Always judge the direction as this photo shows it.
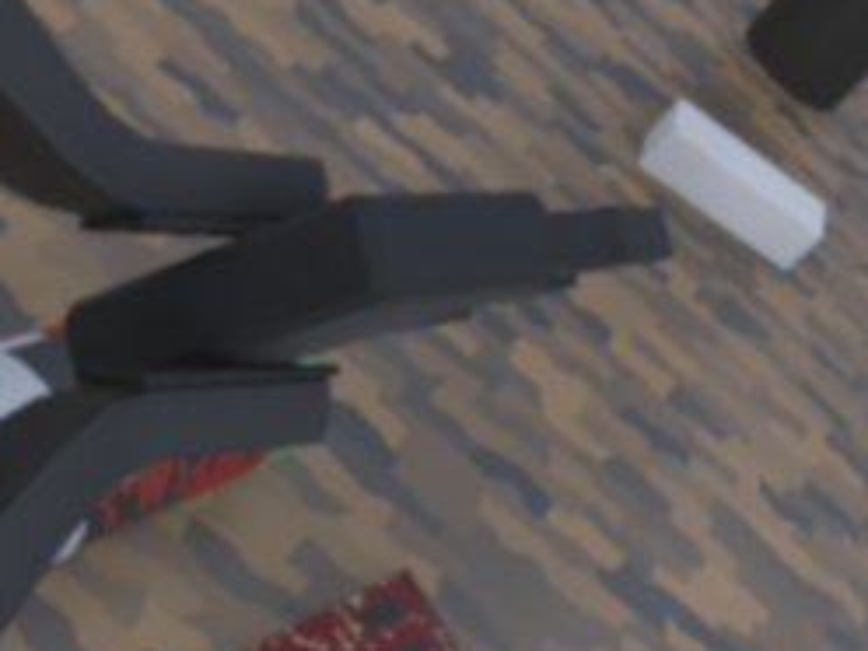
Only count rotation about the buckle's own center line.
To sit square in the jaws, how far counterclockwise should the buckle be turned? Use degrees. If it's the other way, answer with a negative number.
-13
